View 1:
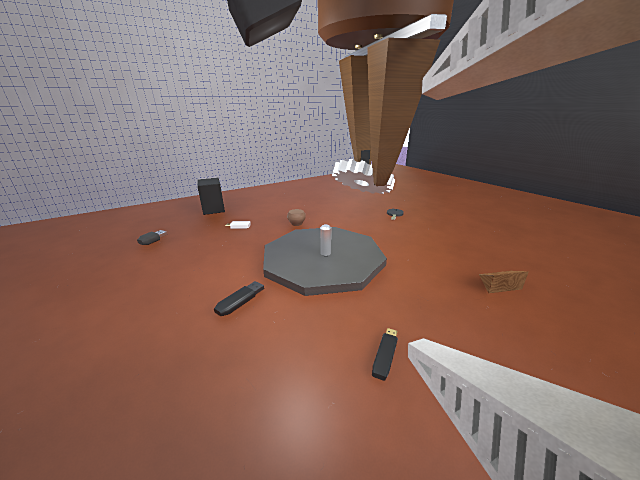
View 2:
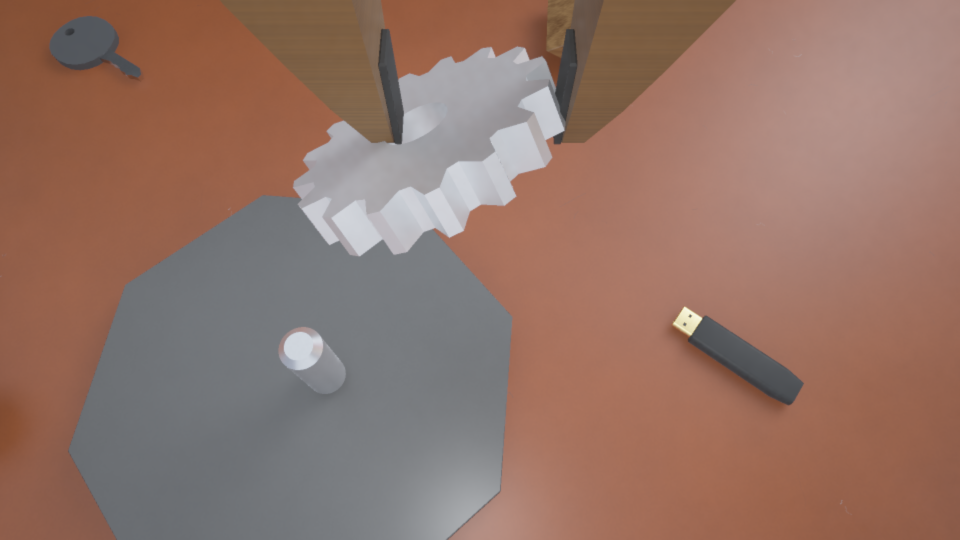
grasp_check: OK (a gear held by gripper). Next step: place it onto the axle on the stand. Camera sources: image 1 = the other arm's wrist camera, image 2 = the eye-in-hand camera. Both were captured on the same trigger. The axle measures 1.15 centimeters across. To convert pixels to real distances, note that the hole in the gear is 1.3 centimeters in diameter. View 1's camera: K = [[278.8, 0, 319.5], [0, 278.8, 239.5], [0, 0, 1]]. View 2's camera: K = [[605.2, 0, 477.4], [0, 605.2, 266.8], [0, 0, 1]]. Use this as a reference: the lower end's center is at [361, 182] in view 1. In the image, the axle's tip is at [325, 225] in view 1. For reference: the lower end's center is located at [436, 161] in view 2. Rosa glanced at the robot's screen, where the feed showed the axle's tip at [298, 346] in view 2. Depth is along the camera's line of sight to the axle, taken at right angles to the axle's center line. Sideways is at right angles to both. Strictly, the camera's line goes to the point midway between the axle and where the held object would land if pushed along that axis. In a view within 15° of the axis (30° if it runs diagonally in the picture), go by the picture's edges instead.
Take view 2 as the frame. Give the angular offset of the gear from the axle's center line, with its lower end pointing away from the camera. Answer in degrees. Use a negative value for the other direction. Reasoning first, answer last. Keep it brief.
Lower end at [436, 161]
10 mm back along its center line: [412, 117]
If it were straight, that would be at [433, 129]
The difference has a component of 25.1 px further from the camera
At about 4.72 px/mm, that's 25.1 / 4.72 = 5.3 mm
Its rear end leans asin(5.3 / 10) = 32° that way, so its lower end points nearer to the camera
=> -32
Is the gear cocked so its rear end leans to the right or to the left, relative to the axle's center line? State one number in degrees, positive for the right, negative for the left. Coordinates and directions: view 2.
-10
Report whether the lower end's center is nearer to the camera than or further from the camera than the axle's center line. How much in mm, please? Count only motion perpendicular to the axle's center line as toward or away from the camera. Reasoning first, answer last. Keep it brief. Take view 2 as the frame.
View 2: lower end at [436, 161], axle at [298, 346]
View 1: lower end at [361, 182], axle at [325, 225]
Let g be the gap along the axis, d the offset away from view 2's camera, and s the offset to the right in view 2
s ≈ 43.6 mm
In view 2 it looks 8.3 mm out along the axis: 0.39 g + 0.87 d - 0.32 s = 8.3
In view 1 it looks 35.7 mm out along the axis: 0.92 g + 0.26 d - 0.3 s = 35.7
Solving: g = 52.4 mm, d = 2.1 mm
=> Further, 2.1 mm
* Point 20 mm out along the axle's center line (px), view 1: [325, 207]
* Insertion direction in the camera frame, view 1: [0.01, 0.90, 0.44]
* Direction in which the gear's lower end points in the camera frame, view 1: [-0.28, 0.96, -0.06]
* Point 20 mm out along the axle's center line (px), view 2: [274, 321]
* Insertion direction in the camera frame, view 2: [0.00, 0.40, 0.92]
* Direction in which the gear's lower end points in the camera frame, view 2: [0.40, 0.69, 0.60]
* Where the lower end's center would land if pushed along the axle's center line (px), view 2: [448, 269]
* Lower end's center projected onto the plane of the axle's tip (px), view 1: [358, 239]
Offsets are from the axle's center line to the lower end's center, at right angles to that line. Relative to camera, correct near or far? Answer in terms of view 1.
Far
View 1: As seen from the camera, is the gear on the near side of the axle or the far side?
near
